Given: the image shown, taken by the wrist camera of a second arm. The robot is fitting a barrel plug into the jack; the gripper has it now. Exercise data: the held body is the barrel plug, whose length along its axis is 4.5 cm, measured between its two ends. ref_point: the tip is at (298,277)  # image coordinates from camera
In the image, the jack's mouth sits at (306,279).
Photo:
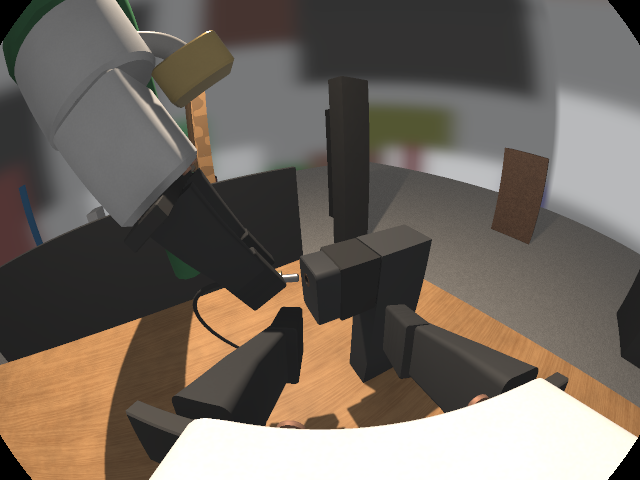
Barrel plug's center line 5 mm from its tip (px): (291,278)
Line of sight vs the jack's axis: 75 degrees
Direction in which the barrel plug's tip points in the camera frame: [0.99, -0.09, 0.07]
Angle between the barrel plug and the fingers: 63 degrees
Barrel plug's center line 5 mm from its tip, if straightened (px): (291,279)
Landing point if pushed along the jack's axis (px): (306,275)
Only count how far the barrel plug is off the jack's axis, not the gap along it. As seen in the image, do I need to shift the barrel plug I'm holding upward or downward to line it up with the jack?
downward
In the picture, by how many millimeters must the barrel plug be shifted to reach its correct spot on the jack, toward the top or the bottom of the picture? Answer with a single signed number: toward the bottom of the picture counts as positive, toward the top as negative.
+3.0 mm
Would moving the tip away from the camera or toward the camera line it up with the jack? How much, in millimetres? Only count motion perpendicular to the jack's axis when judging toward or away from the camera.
Can't tell exactly from this view: somewhere between 2.0 mm toward and 9.0 mm away. I'd look again from closer, or from another side.
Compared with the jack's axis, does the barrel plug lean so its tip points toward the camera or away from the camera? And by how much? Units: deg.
Unclear from this view: probably between 37 degrees toward and 8 degrees toward. A closer look or another angle would help.
